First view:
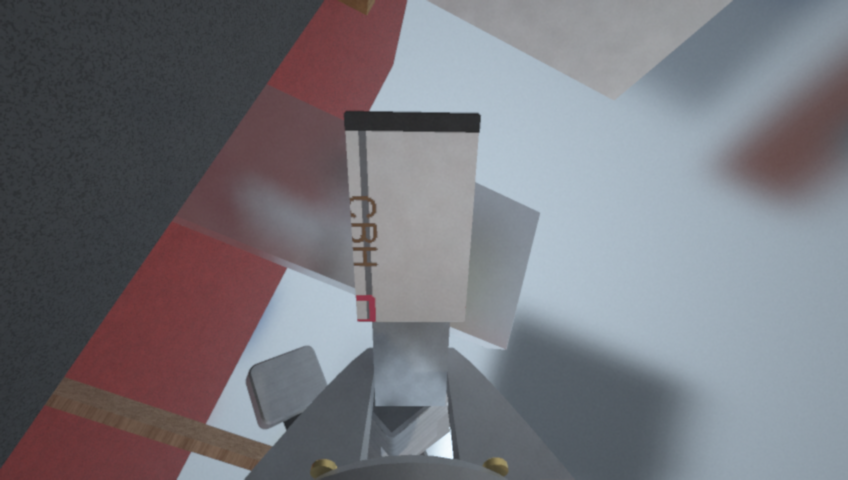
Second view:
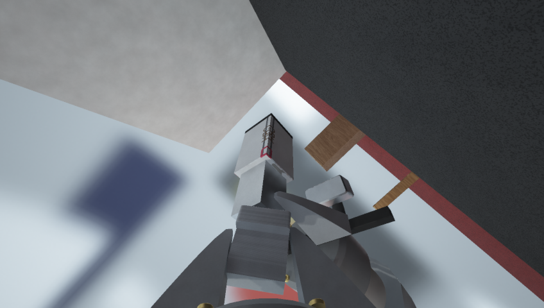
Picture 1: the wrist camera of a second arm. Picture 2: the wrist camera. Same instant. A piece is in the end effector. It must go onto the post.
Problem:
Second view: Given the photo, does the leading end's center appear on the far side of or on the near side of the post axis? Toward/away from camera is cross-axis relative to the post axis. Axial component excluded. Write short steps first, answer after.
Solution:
The second view: leading end at (265, 223), post at (258, 219)
The first view: leading end at (397, 389), post at (410, 379)
Let g be the gap along the axis, d the offset away from the second view's camera, and s the offset to the right in the second view
s ≈ 4.3 mm
In the second view it looks 1.6 mm out along the axis: 0.83 g + 0.55 d - 0.01 s = 1.6
In the first view it looks -5.1 mm across the axis (right is positive): 0.7 d - 0.71 s = -5.1
Solving: g = 3.9 mm, d = -2.9 mm
So: Near side
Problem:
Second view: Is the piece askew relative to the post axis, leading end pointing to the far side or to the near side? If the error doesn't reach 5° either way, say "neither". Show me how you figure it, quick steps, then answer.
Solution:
If it were straight, the piece would be seen about 57° from end-on
It's seen about 56° from end-on
Its rear end leans 57 - 56 = 1° to the near side, so its leading end points to the far side
So: neither
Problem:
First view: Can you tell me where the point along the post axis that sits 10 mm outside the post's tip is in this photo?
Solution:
(410, 399)
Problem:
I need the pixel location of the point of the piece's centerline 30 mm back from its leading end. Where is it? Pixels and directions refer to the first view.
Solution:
(401, 439)
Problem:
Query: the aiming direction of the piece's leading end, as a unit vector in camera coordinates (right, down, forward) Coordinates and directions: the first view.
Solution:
[-0.02, -0.90, -0.43]
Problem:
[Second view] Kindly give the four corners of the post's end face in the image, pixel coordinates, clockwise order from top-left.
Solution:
(230, 216), (260, 201), (286, 222), (257, 234)
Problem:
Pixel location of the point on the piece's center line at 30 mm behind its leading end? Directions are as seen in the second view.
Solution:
(255, 275)
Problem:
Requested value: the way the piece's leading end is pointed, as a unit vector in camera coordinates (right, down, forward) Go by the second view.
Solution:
[0.14, -0.60, 0.79]
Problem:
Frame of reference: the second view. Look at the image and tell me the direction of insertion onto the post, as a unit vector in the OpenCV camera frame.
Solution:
[0.07, -0.63, 0.77]
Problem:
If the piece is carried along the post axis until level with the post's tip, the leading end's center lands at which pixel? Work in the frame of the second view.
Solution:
(265, 217)
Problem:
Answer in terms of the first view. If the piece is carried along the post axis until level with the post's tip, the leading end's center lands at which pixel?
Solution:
(397, 381)
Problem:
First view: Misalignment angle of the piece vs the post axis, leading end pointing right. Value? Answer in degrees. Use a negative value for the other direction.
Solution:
-2
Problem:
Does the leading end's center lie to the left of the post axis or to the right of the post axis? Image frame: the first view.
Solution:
Left
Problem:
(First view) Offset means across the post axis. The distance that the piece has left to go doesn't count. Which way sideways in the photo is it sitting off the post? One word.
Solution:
left
